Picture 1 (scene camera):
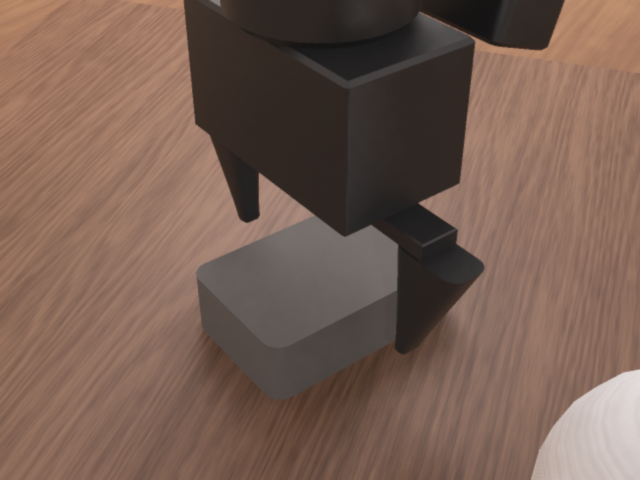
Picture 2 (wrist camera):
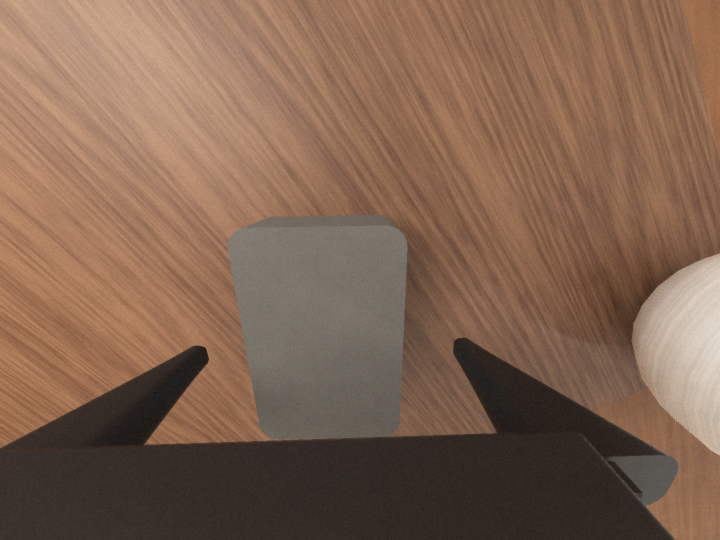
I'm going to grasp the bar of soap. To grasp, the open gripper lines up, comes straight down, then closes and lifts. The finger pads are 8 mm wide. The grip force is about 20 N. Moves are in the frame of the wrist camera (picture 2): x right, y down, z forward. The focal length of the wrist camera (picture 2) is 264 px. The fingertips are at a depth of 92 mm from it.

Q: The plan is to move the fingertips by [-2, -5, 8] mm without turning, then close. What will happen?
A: It's held firmly, and lifts cleanly.

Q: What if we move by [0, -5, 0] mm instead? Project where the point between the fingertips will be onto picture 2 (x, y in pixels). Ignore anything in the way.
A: [331, 335]

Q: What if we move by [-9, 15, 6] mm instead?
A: [307, 387]

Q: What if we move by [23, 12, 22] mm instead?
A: [389, 362]

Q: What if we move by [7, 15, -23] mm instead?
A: [347, 435]
